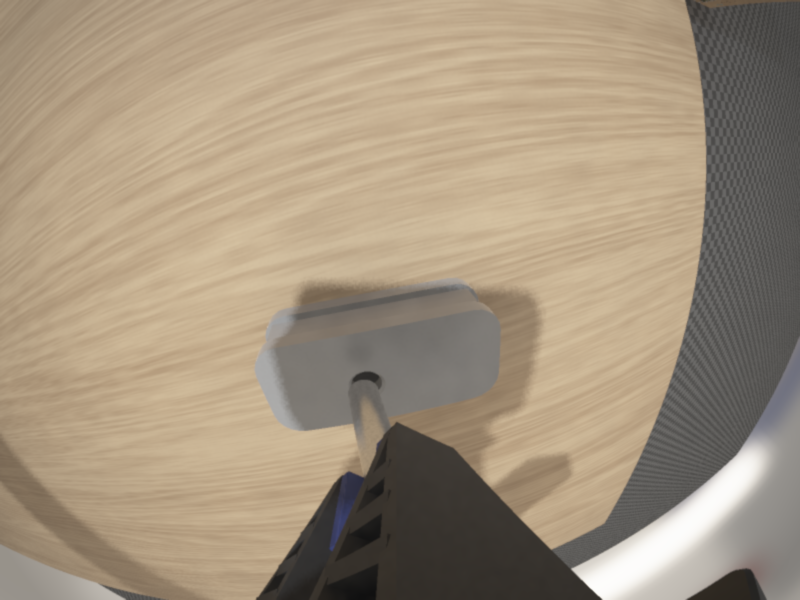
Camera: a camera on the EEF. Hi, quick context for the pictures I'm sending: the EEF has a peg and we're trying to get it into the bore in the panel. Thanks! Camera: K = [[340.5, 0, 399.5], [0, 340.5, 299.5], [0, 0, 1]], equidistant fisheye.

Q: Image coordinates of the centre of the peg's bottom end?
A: (363, 393)
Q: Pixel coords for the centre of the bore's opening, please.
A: (367, 385)
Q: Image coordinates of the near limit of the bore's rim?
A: (365, 373)
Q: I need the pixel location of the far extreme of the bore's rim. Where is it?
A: (368, 396)
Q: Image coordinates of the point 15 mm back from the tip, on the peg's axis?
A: (373, 432)
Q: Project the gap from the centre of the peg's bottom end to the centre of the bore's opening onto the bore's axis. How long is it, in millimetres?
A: 7.7 mm
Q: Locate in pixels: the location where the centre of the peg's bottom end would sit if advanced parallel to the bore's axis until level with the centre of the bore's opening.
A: (361, 373)
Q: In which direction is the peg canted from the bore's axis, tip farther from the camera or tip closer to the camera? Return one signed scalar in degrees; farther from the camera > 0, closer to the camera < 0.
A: 9
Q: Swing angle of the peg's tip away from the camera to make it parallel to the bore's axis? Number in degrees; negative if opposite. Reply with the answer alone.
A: -9
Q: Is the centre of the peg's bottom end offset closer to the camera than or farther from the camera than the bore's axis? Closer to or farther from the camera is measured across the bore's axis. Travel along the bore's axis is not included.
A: closer
